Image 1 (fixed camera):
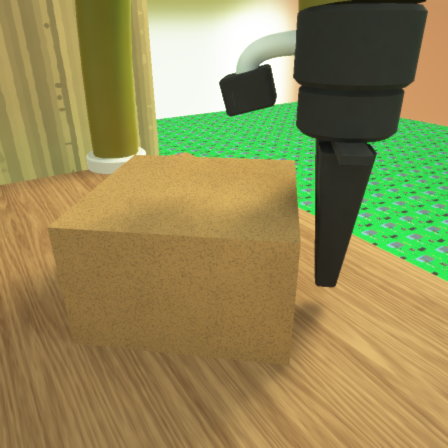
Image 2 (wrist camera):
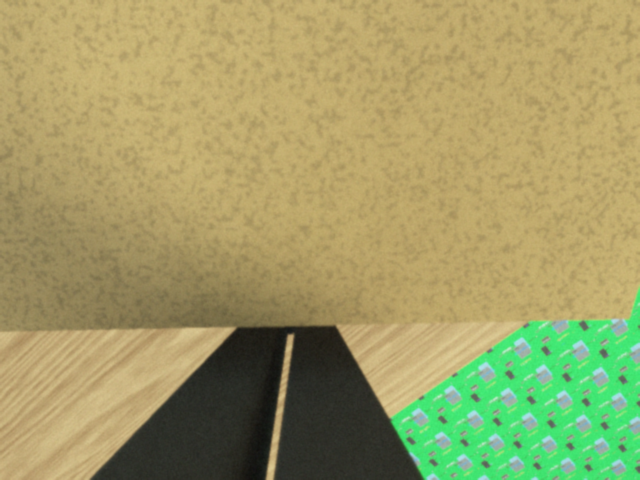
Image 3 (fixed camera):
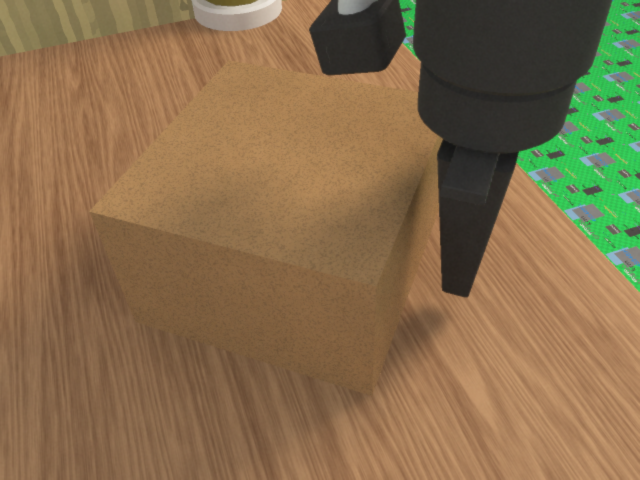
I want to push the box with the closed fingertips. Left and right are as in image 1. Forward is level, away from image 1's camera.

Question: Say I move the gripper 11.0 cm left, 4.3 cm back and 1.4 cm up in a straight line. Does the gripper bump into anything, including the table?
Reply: Yes.
